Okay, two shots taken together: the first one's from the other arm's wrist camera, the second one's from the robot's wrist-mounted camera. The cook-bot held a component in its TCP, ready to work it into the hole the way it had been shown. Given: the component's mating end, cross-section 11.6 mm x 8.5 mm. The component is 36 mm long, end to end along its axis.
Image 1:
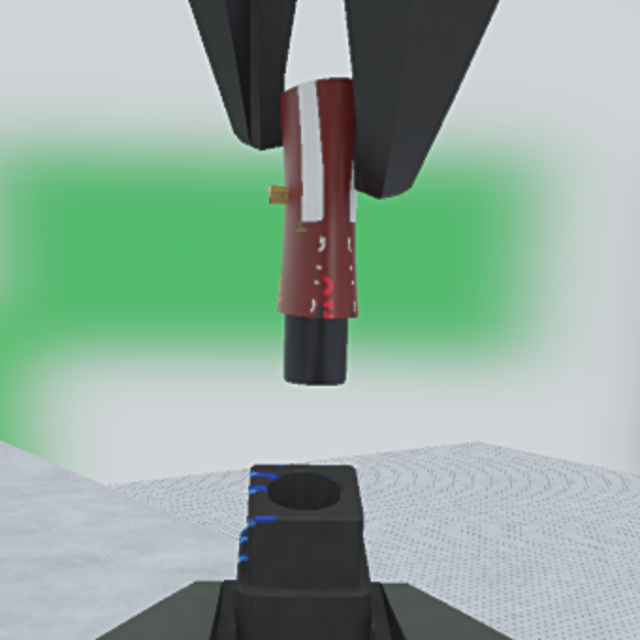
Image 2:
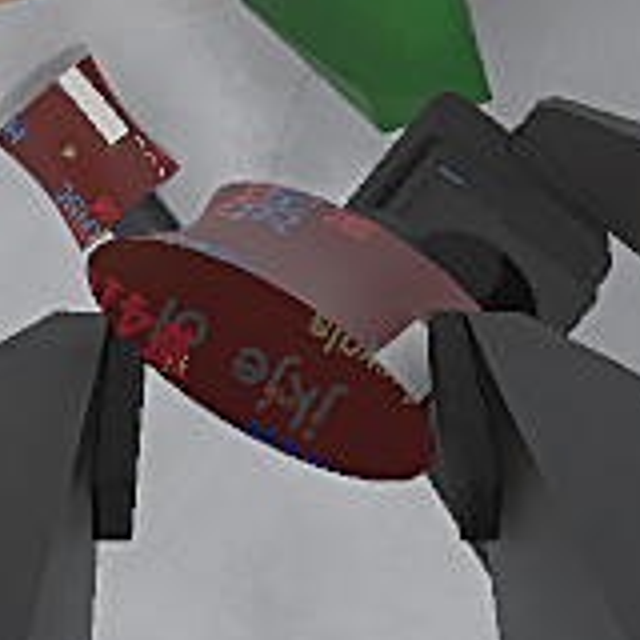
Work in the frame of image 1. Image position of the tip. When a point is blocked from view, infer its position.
(314, 381)
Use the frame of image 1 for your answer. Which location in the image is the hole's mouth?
(304, 488)
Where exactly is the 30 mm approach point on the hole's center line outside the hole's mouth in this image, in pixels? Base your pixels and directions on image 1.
(310, 258)
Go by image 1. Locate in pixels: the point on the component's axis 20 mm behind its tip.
(318, 226)
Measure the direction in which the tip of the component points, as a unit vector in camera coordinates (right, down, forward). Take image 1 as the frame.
[-0.02, 0.96, 0.28]
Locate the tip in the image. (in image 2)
(381, 264)
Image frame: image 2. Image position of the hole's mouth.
(465, 297)
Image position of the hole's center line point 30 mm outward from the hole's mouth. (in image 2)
(452, 428)
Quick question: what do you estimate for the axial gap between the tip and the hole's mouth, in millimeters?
12
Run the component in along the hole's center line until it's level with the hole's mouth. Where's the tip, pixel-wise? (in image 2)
(391, 221)
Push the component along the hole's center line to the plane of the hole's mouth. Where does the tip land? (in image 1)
(312, 463)
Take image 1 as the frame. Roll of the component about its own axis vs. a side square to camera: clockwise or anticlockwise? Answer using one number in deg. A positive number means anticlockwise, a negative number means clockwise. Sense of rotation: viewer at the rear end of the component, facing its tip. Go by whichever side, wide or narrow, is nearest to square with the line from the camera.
12
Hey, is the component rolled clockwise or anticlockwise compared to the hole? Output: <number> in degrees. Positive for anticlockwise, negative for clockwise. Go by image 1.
10
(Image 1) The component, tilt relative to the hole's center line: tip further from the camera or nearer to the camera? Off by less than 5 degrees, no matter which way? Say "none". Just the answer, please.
nearer
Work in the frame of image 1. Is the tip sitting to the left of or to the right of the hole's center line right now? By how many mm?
1 mm right
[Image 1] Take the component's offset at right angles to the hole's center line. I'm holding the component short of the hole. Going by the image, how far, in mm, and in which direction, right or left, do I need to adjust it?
1 mm, left
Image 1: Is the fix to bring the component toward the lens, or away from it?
Toward the lens, 9 mm.
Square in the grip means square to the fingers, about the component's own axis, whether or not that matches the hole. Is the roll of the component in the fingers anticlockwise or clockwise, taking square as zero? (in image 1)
clockwise
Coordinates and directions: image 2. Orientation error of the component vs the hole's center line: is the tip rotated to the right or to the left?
right
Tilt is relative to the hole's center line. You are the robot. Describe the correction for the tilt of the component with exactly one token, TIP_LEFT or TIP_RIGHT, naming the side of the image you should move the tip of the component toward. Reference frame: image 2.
TIP_LEFT
